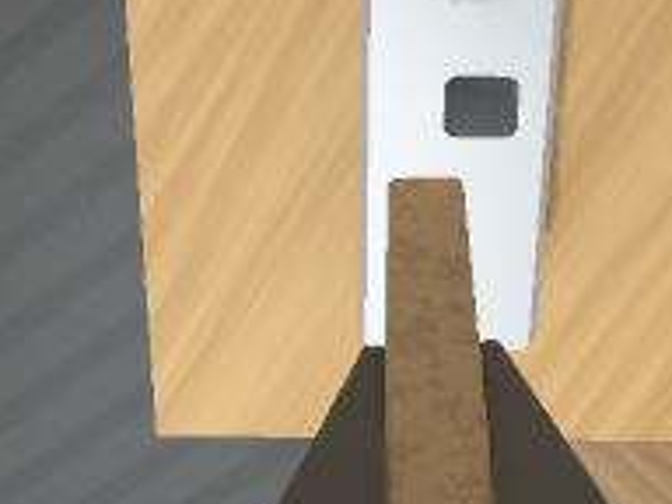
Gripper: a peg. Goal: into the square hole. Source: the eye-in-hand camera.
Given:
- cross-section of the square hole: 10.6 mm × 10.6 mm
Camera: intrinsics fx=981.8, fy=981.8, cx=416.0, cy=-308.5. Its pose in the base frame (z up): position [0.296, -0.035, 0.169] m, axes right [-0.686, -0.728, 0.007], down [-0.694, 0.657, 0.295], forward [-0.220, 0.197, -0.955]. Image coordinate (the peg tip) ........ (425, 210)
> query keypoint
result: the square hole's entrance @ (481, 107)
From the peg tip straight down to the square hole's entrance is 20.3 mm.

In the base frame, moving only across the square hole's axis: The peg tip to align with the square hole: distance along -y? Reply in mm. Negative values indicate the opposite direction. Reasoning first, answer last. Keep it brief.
Move right ≈ 8.1 mm, along [-0.64, -0.77, 0.00]
Move farther from the camera ≈ 2.6 mm, along [-0.77, 0.64, 0.00]
y: 8.1 × -0.77 + 2.6 × 0.64 = -4.6 mm
Final answer: 4.6
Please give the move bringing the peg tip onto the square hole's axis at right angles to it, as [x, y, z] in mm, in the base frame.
[-7.2, -4.5, 0.0]
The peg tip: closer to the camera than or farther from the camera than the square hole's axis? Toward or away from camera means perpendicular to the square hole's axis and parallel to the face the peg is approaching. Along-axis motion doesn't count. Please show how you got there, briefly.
Leading end at (425, 210), square hole at (481, 107)
Gap along the axis ≈ 20.3 mm
Pushed straight in, it lands at (423, 95)
Its miss has a component of 15.4 px closer to the camera
Scale that way ≈ 5.89 px/mm
Offset = 15.4 / 5.89 = 2.6 mm
Final answer: Closer
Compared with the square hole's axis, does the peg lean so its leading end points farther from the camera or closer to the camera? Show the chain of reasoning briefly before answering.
If it were straight, the peg would be seen about 45° from end-on
It's seen about 40° from end-on
Its rear end leans 45 - 40 = 5° closer to the camera, so its leading end points farther from the camera
Final answer: Farther
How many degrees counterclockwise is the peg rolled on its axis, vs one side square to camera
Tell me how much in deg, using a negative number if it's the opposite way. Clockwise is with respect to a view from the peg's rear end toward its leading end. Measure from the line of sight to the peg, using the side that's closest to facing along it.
-1
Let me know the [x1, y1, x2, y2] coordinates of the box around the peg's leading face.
[386, 175, 464, 245]
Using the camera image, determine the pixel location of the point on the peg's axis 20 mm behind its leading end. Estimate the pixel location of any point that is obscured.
(432, 353)
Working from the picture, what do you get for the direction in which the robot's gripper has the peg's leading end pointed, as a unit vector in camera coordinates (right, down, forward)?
[-0.02, -0.21, 0.98]
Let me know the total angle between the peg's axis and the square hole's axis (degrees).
5
